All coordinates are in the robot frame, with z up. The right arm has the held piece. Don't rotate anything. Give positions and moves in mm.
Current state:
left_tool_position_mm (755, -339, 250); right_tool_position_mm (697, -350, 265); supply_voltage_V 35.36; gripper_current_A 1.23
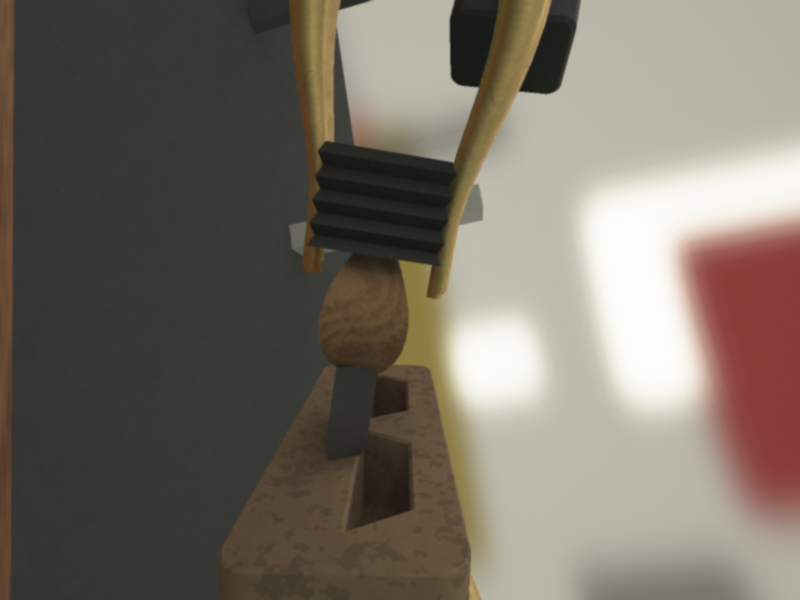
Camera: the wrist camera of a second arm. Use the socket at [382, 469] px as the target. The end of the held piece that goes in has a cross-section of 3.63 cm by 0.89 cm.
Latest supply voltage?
35.36 V
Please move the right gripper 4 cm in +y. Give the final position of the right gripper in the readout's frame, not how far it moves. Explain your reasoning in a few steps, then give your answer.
Now at (697, -350, 265)
Move by (0, 40, 0)
x: 697 + 0 = 697
y: -350 + 40 = -310
z: 265 + 0 = 265
Answer: (697, -310, 265)
